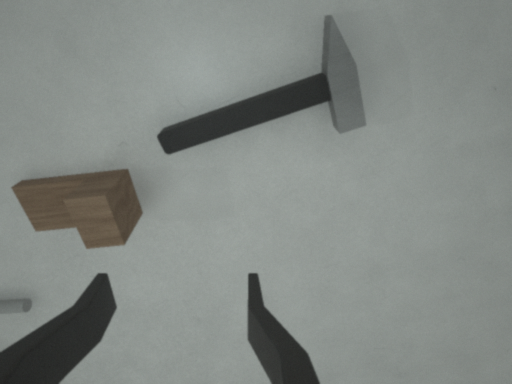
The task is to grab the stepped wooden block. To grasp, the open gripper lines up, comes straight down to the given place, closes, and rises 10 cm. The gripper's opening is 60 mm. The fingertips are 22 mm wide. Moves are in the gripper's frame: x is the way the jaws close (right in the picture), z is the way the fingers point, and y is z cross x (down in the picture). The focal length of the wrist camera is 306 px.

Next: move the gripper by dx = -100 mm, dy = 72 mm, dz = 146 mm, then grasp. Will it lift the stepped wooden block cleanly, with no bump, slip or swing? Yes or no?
Yes
